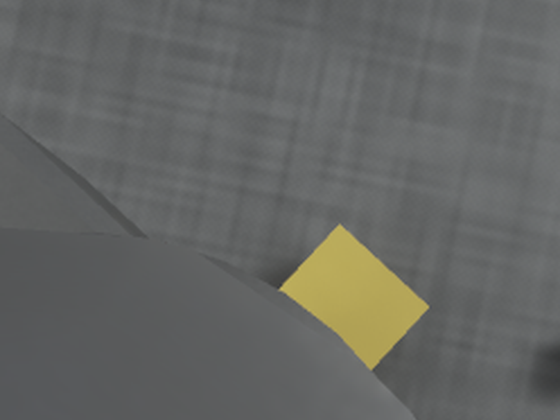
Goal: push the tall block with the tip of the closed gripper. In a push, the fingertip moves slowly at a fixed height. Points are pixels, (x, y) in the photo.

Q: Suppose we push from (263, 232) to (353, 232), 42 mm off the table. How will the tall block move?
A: It slides, and turns clockwise by about 30° (seen from above).

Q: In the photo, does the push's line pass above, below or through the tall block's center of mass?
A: Above it

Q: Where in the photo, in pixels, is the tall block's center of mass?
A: (338, 314)

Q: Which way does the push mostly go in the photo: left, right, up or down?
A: right
